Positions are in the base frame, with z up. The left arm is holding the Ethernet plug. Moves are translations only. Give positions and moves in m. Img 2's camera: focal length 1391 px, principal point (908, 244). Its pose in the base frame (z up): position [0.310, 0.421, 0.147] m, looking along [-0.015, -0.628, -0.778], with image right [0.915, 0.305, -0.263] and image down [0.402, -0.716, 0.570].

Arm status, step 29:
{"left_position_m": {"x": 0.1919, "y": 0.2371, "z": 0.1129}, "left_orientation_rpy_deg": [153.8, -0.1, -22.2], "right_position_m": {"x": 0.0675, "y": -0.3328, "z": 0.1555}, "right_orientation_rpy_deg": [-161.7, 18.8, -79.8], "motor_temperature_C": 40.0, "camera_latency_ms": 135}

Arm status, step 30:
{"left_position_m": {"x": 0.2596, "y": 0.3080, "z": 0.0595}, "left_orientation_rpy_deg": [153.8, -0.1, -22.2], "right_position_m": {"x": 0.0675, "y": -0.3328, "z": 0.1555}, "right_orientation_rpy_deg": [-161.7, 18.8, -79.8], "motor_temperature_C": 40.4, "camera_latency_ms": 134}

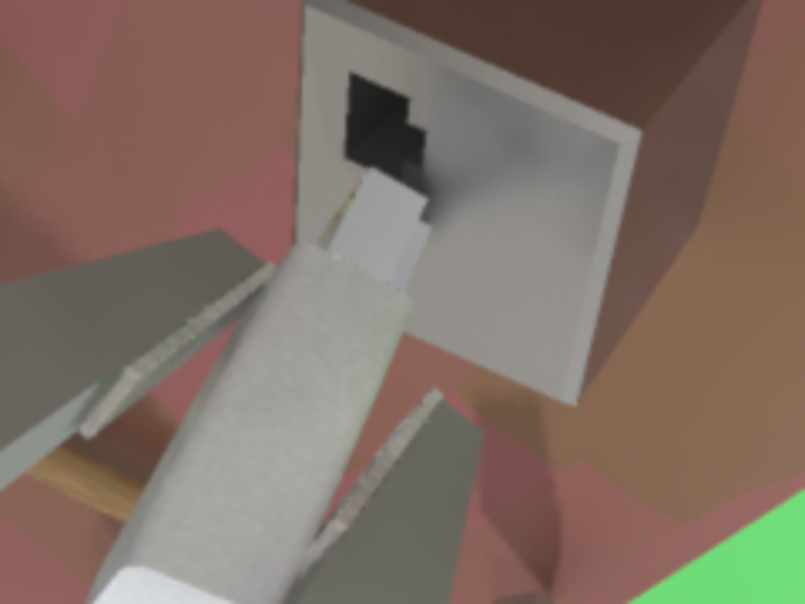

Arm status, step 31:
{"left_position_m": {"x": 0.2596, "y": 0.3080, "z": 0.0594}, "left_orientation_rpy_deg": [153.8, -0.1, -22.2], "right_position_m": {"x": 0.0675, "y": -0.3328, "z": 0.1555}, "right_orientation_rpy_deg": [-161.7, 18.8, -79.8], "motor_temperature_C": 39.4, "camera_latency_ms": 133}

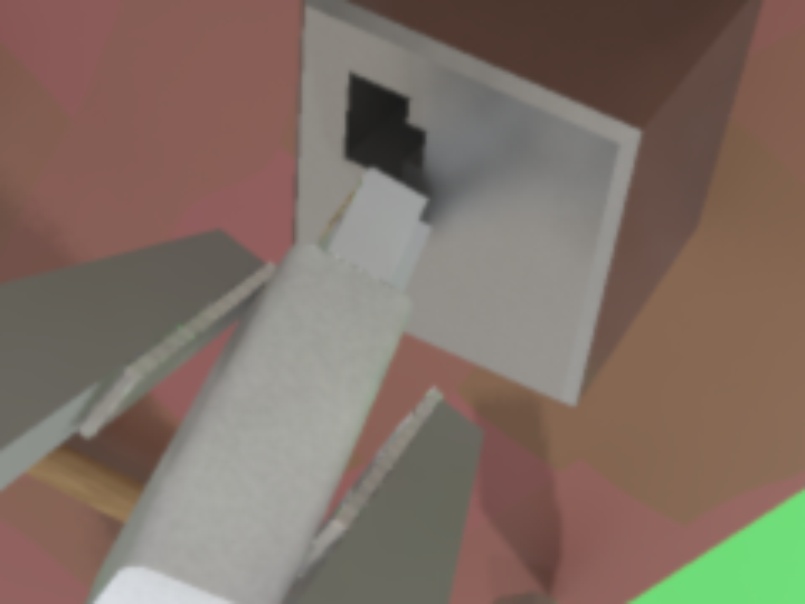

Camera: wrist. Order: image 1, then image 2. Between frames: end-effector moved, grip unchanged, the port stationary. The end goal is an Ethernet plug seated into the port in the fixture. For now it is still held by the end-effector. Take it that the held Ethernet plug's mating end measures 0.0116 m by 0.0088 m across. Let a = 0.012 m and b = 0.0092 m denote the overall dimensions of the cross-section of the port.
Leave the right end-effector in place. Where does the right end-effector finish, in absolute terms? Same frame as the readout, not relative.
{"x": 0.0675, "y": -0.3328, "z": 0.1555}
